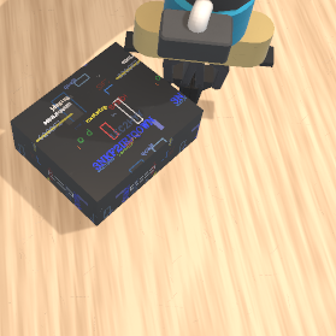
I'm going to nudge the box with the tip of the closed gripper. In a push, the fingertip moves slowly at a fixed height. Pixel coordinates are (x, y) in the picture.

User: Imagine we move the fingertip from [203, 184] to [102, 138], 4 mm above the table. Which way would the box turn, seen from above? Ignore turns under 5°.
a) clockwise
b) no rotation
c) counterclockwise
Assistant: b
